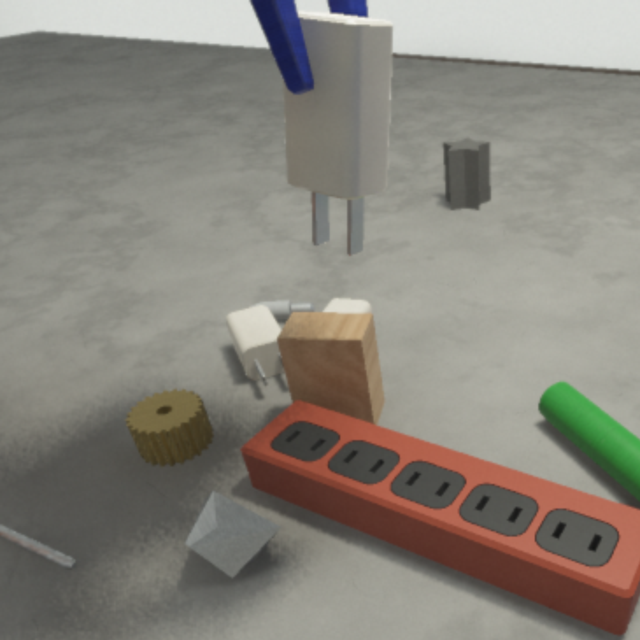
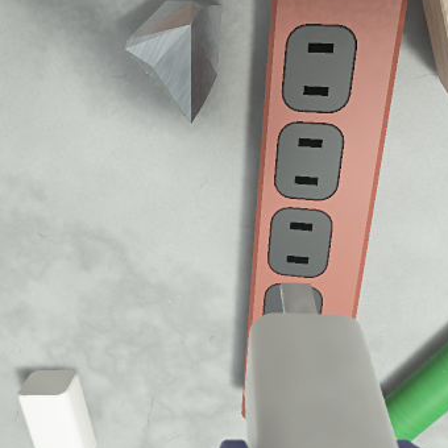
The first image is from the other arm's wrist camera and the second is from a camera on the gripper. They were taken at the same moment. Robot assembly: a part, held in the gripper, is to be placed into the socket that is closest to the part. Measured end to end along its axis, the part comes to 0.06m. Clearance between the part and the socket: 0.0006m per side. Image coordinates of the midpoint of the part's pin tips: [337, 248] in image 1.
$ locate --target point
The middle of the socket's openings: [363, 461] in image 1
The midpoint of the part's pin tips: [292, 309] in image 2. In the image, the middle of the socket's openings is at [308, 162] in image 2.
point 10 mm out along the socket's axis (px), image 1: [360, 441]
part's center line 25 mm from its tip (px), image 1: [337, 162]
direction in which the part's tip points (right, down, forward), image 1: [-0.09, 0.84, 0.54]
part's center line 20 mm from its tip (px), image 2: [302, 368]
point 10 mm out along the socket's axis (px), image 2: [307, 172]
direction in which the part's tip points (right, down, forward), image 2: [0.07, -0.55, 0.83]
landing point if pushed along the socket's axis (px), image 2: [306, 175]
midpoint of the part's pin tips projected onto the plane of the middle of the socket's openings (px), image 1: [373, 465]
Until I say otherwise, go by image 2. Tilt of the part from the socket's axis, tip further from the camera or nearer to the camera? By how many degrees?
5° nearer
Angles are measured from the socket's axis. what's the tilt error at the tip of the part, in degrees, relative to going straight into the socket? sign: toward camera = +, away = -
+5°
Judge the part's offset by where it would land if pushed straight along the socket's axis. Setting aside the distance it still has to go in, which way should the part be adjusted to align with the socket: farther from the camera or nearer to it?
Nearer
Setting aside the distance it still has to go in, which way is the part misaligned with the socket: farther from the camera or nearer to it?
Farther
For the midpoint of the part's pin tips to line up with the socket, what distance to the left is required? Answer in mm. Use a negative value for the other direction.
0
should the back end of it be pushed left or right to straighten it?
left
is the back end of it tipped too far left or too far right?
right
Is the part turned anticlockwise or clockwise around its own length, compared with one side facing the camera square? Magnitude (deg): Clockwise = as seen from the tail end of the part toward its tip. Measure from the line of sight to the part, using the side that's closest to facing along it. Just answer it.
13° clockwise
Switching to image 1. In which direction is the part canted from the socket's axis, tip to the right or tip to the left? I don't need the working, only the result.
left
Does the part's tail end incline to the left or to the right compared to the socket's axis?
right
